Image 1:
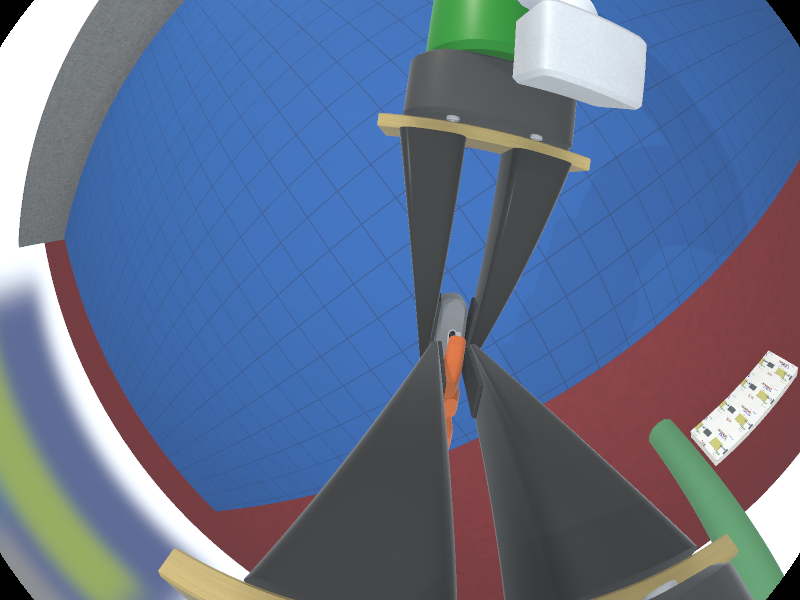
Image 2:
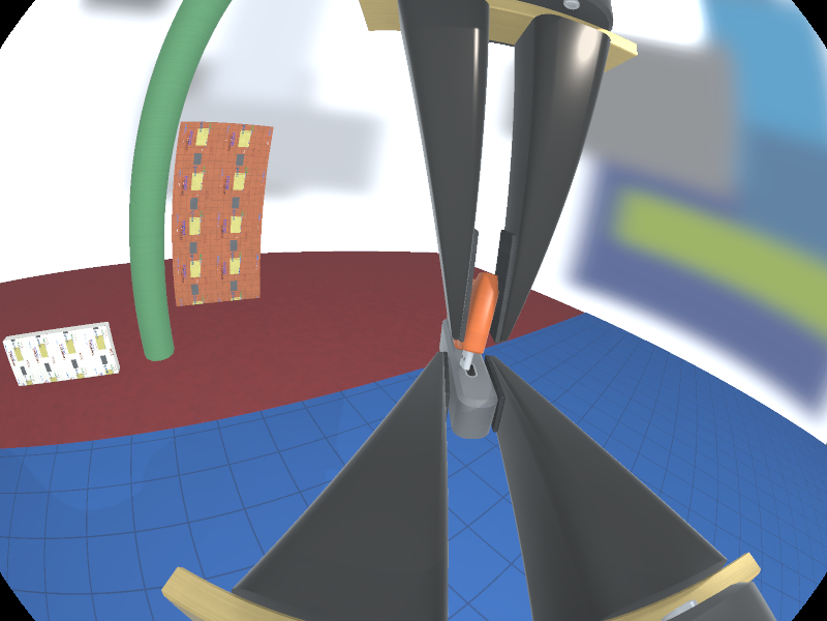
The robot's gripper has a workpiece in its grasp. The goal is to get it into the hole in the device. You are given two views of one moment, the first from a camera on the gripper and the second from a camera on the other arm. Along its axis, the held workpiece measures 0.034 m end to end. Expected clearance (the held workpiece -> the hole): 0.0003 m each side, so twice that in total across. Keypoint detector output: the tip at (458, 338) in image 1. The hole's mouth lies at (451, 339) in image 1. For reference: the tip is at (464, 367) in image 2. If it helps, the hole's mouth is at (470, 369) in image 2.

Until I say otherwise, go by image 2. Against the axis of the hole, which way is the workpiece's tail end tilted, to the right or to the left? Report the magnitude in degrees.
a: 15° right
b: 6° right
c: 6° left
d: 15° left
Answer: b
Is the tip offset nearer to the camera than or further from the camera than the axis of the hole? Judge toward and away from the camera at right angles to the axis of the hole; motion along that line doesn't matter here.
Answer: Nearer
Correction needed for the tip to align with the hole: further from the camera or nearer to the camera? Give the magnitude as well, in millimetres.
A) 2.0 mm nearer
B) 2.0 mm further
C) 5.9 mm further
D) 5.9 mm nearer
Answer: B
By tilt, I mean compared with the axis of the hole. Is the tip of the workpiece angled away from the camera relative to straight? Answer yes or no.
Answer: no
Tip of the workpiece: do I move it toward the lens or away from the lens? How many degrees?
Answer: Away from the lens, 19°
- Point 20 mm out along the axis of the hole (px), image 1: (455, 356)
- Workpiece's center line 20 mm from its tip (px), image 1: (452, 365)
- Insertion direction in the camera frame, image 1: [0.09, -0.23, 0.97]
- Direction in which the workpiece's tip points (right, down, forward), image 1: [0.27, -0.49, 0.83]
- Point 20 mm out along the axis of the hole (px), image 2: (478, 320)
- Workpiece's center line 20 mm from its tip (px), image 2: (478, 313)
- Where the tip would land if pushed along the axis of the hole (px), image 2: (463, 371)
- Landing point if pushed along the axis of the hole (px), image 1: (457, 337)
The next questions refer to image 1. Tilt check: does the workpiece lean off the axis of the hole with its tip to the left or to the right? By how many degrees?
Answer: Right, 15°
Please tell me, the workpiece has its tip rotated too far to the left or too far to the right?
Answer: Too far to the right.
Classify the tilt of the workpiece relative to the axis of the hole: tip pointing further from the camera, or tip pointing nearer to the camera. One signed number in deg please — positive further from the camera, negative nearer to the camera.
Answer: -13
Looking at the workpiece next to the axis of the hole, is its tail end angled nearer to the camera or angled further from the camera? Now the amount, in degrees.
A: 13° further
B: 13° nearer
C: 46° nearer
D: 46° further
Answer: A
